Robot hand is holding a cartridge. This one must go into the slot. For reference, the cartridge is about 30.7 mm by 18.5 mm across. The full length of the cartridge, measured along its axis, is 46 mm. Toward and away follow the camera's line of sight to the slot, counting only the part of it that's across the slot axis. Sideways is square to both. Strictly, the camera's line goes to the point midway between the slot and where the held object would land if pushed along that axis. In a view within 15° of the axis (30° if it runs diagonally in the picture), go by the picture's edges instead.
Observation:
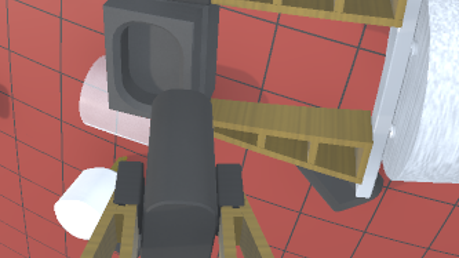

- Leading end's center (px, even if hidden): (179,126)
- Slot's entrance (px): (147,70)
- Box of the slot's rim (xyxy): [117, 26, 177, 110]
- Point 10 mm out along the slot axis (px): (136,87)
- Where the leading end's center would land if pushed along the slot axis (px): (191,102)

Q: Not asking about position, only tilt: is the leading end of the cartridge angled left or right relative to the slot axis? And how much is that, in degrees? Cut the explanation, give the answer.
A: 16 deg left

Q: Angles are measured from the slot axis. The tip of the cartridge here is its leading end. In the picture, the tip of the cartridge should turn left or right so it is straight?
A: right

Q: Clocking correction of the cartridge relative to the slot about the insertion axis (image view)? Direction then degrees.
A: CCW 4 deg

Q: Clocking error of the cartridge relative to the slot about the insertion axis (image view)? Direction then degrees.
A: CW 4 deg

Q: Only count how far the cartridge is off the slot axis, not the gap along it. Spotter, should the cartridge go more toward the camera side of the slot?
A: Yes

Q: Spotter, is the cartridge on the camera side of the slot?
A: No

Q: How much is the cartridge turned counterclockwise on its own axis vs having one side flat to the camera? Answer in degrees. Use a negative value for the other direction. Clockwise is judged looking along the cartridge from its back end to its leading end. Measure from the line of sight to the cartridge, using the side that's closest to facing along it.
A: -4

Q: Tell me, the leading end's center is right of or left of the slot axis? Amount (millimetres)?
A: 18.0 mm right

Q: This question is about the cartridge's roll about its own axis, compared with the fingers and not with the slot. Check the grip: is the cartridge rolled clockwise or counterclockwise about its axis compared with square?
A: Clockwise
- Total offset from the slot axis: 18.2 mm
